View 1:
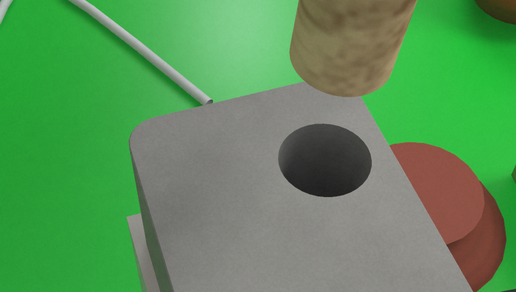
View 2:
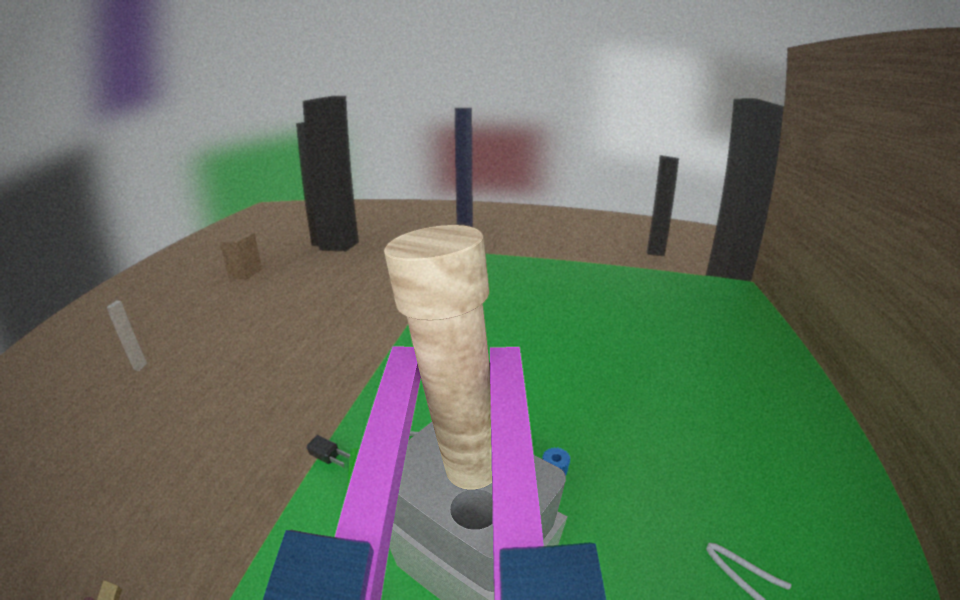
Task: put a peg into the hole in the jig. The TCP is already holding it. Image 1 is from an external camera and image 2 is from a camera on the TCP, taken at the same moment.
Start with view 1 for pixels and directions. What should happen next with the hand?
Swing the peg's top 5° left and 2° away from the camera, pivoting on its tip. Move the peg 1 mm left and 1 mm towards the camera. Then guide it straight in.
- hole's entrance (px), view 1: (324, 159)
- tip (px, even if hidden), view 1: (339, 62)
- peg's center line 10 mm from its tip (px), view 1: (347, 34)
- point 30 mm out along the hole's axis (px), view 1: (334, 86)
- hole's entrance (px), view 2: (475, 508)
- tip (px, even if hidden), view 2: (473, 469)
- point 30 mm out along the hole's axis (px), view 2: (474, 477)
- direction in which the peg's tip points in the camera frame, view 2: [0.10, 0.87, 0.48]
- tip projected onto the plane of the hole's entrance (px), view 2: (475, 510)
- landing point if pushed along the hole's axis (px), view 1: (327, 156)

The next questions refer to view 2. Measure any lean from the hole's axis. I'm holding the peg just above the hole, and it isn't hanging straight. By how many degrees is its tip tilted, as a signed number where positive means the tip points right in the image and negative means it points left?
6°

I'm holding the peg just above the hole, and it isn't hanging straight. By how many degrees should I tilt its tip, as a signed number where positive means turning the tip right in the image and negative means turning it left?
-6°
